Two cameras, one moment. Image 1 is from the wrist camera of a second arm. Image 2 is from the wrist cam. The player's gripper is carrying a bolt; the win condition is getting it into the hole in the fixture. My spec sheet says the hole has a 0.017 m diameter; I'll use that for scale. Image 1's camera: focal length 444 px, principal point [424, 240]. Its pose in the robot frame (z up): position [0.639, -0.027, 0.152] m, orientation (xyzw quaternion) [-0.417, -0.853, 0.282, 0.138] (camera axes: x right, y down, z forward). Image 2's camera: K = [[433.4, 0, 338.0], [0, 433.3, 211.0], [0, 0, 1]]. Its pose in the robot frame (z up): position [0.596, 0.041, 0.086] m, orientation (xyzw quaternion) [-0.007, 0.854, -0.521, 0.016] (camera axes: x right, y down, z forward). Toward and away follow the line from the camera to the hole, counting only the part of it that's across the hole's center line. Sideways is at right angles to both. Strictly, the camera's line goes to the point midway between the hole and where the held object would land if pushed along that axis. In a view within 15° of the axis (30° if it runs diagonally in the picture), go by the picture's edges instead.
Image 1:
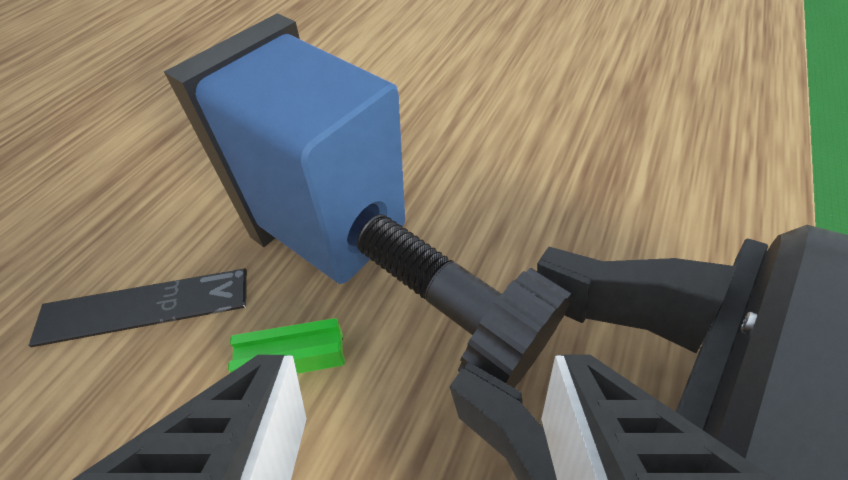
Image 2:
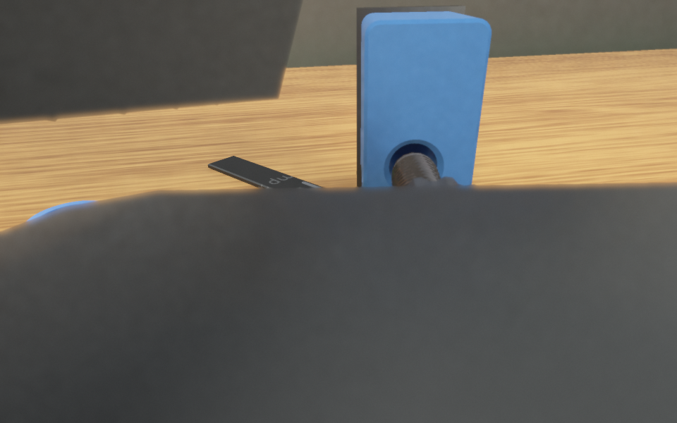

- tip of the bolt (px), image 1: [372, 232]
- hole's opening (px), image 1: [367, 227]
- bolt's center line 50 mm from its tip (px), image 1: [487, 314]
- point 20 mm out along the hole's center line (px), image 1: [412, 256]
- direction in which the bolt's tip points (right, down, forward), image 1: [-0.75, -0.51, 0.42]
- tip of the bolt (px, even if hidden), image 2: [414, 173]
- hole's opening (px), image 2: [413, 168]
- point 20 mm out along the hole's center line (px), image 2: [422, 192]
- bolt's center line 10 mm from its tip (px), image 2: [416, 184]
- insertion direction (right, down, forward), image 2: [0.02, -0.46, 0.89]
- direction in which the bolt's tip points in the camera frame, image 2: [0.08, -0.43, 0.90]
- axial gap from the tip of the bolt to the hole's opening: 1.9 mm
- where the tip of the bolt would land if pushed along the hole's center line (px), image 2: [413, 171]
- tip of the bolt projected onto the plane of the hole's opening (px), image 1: [368, 230]
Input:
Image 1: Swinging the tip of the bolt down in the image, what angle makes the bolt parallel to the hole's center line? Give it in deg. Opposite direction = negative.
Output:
2
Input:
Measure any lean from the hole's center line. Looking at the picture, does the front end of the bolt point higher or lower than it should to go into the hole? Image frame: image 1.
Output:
higher
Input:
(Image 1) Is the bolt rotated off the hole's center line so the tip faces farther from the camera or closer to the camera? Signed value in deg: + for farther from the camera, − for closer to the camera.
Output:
3
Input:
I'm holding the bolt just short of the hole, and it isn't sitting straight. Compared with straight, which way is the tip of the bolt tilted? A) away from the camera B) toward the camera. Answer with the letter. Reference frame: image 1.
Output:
A
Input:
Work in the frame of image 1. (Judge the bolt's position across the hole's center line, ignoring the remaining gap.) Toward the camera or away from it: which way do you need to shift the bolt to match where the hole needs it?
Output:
Toward
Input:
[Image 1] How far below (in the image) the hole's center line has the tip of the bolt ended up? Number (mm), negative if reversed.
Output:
0.6
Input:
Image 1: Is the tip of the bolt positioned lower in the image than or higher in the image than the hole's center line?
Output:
lower
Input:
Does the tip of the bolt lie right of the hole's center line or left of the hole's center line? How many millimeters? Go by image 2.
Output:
left, 0.5 mm
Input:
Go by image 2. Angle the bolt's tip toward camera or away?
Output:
toward
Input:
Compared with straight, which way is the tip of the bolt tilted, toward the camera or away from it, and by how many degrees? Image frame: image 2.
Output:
Away from the camera, 3°
